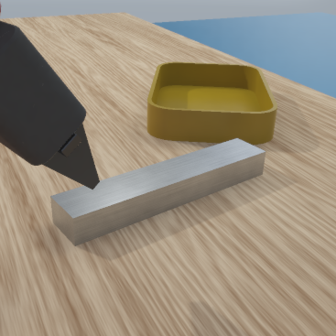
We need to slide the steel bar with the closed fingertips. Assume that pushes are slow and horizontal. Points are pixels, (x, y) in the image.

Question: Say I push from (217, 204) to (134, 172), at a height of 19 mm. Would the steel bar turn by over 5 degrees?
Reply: Yes.
